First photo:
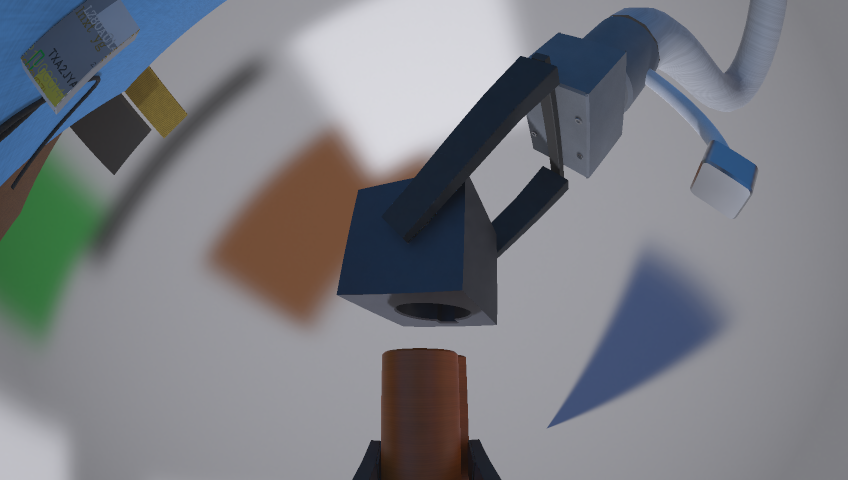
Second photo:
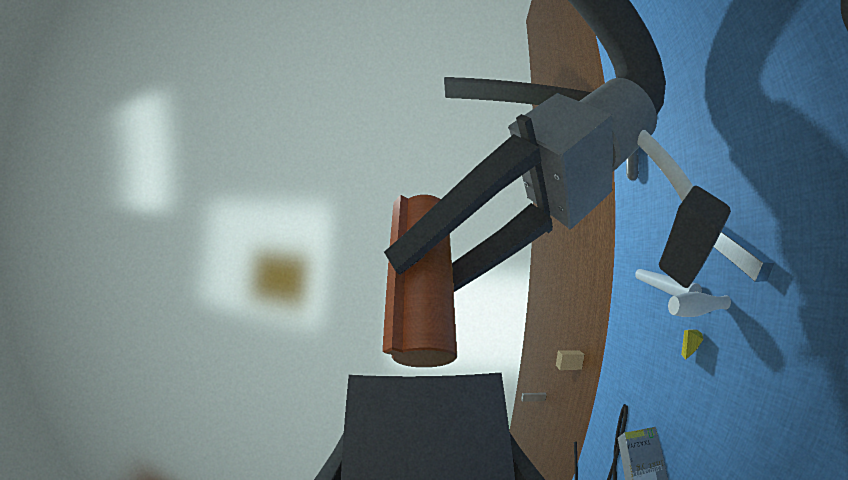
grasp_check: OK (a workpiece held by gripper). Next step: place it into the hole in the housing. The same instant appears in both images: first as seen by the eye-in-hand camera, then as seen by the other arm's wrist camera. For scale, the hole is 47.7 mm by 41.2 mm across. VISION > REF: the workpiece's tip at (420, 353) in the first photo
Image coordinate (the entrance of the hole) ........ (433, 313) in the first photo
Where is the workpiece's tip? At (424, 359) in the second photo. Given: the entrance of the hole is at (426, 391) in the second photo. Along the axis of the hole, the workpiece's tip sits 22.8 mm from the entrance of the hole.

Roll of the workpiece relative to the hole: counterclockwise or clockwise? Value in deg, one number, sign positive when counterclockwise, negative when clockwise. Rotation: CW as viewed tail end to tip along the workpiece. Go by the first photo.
36.6

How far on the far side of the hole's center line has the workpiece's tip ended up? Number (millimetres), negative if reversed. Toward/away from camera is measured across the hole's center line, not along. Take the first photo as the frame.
2.8

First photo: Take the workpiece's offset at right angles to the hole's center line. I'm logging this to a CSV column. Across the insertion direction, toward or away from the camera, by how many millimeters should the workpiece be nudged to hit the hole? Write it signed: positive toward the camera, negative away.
2.8

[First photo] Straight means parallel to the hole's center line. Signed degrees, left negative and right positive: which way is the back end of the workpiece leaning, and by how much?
+4.8°

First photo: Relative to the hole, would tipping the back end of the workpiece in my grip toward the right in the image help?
No

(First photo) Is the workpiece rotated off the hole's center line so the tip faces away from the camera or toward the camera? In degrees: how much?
away, 2.9°

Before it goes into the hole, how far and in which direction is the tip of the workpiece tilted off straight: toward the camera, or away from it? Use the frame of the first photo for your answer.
2.9° away from the camera

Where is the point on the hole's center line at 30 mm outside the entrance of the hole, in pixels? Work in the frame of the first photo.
(429, 367)

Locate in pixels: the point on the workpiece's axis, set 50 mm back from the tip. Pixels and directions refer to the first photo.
(420, 444)

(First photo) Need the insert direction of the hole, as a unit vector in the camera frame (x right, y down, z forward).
[0.07, -0.88, 0.47]

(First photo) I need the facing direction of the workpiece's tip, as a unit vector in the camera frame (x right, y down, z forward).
[-0.01, -0.86, 0.52]

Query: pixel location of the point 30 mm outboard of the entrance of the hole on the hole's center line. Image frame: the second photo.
(424, 345)

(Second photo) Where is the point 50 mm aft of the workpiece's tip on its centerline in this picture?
(424, 290)

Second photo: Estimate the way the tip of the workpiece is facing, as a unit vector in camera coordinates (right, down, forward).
[0.01, 0.76, -0.65]

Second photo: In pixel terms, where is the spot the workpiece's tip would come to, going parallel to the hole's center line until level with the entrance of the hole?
(425, 394)

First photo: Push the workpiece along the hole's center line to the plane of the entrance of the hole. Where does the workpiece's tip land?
(423, 313)
